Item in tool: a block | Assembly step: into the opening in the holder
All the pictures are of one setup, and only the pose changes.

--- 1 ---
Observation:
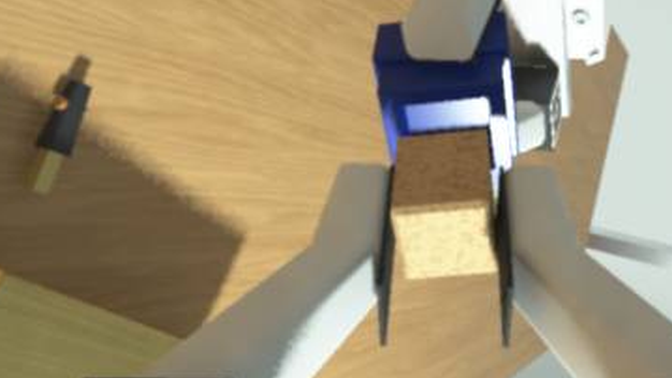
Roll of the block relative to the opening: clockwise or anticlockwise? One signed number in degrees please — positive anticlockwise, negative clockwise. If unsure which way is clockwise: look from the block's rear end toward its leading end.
0

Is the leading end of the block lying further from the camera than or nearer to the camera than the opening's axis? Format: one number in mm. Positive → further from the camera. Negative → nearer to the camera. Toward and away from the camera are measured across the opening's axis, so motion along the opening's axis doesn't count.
-0.4
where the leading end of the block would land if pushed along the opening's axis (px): (448, 137)

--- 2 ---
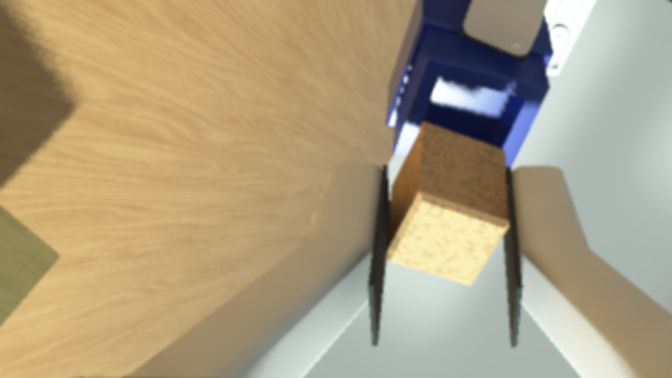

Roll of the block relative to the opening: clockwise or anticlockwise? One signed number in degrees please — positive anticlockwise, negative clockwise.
-5

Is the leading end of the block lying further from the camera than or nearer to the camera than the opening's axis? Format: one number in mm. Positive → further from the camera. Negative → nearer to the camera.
2.0
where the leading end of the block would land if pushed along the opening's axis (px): (446, 131)

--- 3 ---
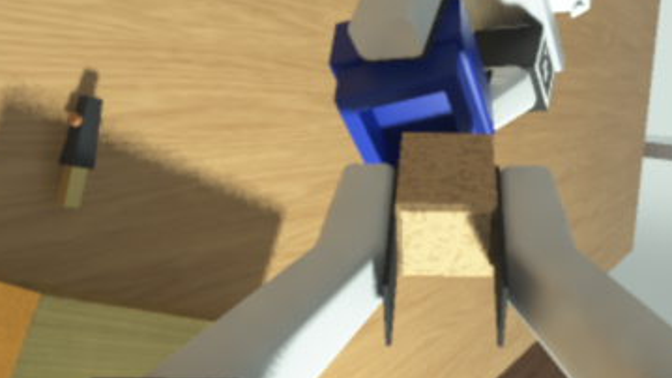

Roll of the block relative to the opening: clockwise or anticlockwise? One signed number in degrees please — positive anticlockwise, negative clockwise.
-17

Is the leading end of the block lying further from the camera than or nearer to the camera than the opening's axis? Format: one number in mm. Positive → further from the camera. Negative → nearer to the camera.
-0.8
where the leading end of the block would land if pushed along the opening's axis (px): (446, 132)

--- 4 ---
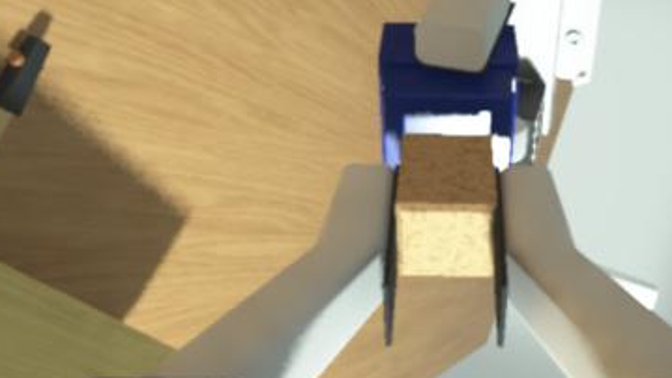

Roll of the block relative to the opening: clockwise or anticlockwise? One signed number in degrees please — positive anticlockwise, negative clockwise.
0

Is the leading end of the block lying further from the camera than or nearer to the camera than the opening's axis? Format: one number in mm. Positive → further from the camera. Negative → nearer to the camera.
0.0
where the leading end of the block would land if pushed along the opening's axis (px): (447, 149)

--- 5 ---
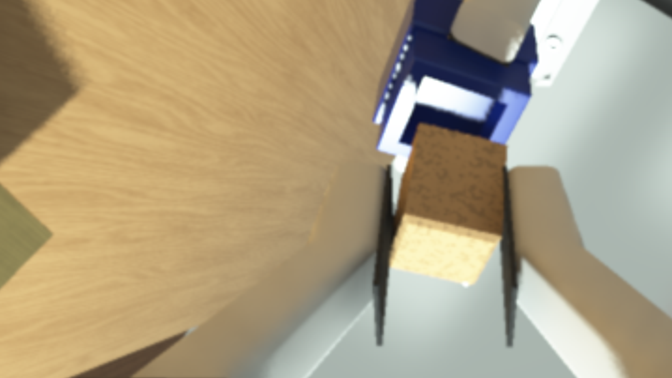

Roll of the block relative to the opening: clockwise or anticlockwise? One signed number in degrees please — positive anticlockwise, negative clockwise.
5

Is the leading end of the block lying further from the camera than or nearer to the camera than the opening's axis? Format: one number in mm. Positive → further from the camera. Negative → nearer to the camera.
-2.2
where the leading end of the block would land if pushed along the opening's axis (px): (454, 115)

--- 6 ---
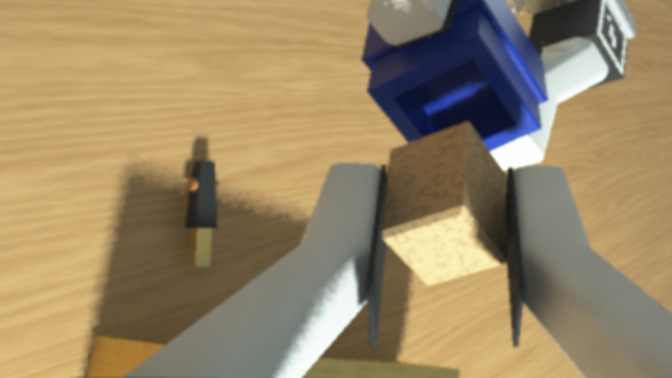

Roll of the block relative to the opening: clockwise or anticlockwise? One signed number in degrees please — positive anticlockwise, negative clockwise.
-2

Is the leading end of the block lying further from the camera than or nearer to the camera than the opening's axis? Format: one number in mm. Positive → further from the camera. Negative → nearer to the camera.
5.0
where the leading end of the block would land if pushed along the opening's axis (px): (451, 133)

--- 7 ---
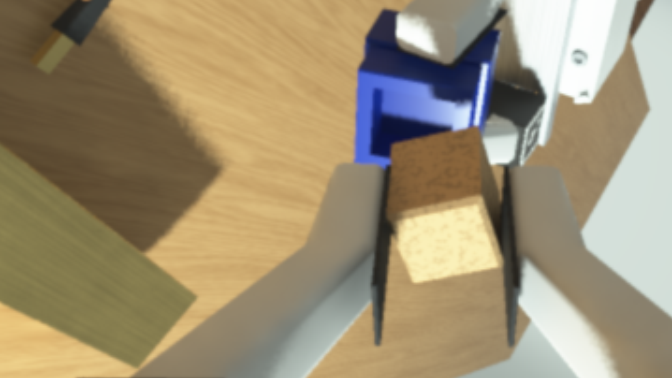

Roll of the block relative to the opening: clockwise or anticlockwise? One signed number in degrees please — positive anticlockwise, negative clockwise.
22

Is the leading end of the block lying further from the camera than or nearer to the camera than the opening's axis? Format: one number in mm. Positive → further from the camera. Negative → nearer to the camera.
-7.3
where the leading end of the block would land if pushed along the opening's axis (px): (462, 117)
